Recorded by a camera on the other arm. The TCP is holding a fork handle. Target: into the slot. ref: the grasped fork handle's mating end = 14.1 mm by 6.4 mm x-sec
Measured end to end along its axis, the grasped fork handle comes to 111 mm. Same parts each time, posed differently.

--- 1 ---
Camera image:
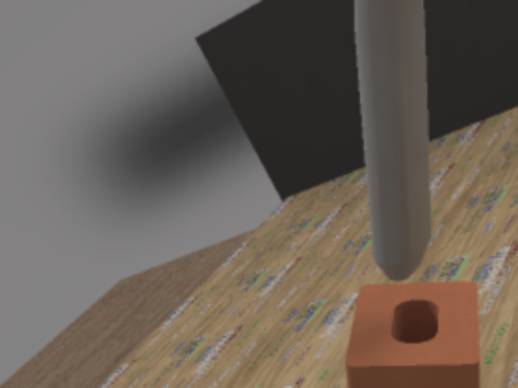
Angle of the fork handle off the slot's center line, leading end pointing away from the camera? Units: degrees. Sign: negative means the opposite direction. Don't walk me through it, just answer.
0
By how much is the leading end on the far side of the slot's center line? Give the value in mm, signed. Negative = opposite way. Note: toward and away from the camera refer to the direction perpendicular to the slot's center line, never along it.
-3
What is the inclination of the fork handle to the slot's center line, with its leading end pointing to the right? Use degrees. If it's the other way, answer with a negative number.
0
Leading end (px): (404, 269)
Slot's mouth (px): (415, 320)
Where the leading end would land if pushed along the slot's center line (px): (407, 328)

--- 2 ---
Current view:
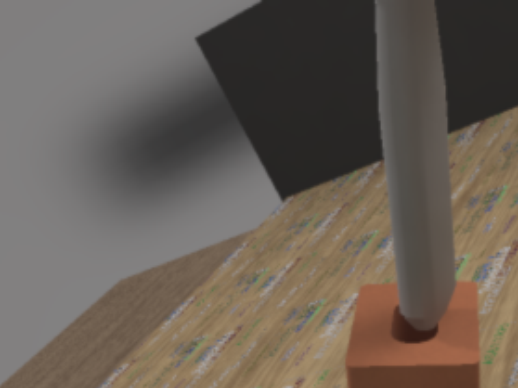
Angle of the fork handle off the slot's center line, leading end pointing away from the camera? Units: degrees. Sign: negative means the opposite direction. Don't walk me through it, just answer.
3
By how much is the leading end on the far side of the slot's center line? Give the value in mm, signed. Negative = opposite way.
0
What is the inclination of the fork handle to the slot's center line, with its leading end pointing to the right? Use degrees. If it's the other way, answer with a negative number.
2
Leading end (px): (430, 317)
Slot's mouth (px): (415, 320)
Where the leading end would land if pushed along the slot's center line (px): (430, 319)

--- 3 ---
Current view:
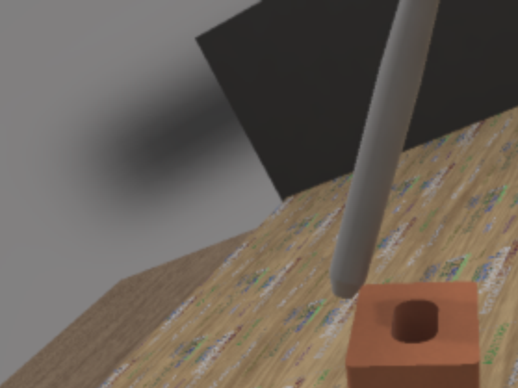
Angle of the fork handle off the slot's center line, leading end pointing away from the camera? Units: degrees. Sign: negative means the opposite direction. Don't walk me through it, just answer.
-3
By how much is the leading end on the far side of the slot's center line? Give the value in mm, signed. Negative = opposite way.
7
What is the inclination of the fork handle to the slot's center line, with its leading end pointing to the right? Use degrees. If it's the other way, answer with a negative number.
-19
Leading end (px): (344, 289)
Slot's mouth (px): (415, 320)
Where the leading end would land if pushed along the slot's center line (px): (346, 307)

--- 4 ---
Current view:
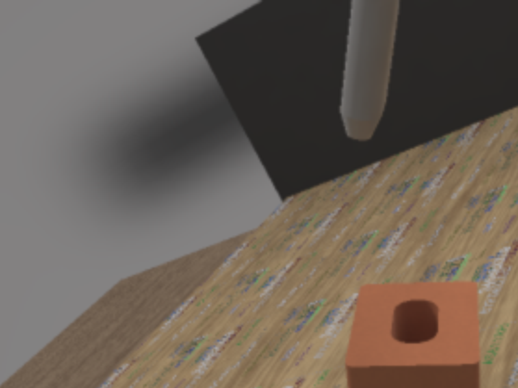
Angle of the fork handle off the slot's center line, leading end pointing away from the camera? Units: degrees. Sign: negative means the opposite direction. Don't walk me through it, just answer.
3
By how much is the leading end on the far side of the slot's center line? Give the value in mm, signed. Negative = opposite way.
12
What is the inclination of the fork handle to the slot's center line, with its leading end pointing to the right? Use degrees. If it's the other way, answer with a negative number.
-12
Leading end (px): (360, 130)
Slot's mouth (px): (415, 320)
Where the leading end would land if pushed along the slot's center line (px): (373, 291)

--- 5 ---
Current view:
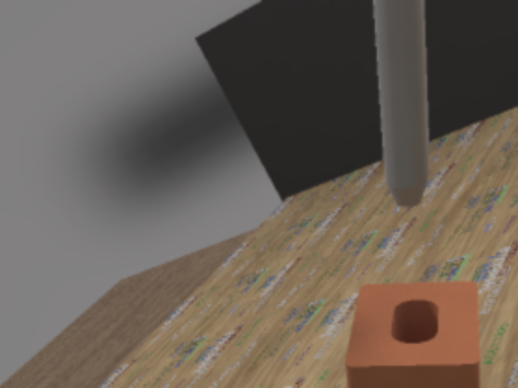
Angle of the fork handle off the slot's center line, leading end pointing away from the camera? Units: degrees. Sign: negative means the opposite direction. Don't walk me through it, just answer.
0
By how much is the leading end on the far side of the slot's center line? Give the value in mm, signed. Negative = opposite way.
0
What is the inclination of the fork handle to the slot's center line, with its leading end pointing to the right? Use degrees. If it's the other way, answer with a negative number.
0
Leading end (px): (409, 197)
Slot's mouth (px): (415, 320)
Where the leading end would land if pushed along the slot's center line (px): (415, 320)

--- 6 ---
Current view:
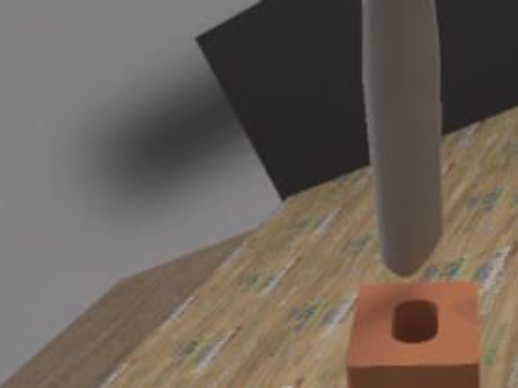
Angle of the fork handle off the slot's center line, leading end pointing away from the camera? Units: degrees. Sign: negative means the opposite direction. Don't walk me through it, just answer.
16
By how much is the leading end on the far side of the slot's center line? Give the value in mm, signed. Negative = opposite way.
10
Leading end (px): (412, 262)
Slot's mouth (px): (415, 320)
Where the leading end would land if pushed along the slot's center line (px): (414, 293)

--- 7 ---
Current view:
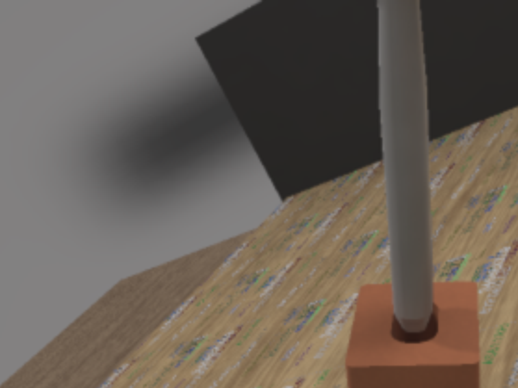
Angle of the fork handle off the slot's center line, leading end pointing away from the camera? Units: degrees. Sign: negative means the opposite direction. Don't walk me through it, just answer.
0
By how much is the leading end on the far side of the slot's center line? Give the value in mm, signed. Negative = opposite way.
0
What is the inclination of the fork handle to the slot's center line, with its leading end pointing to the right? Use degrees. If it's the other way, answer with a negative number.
0
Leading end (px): (415, 320)
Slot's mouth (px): (415, 320)
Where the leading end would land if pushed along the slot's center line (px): (415, 321)

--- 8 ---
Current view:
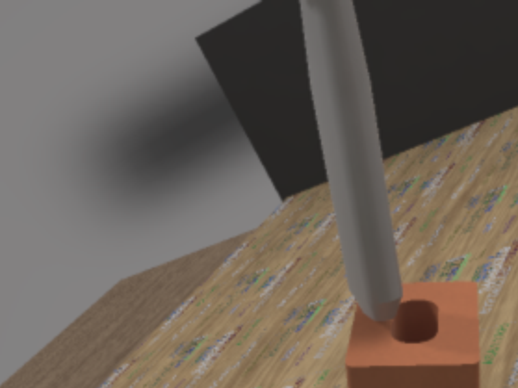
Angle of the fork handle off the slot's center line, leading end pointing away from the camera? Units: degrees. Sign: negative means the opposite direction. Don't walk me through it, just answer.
-9
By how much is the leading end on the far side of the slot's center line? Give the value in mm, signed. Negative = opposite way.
0
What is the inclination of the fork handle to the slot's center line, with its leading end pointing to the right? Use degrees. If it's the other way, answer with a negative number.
5
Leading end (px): (379, 313)
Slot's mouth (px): (415, 320)
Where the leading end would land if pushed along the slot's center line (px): (380, 323)
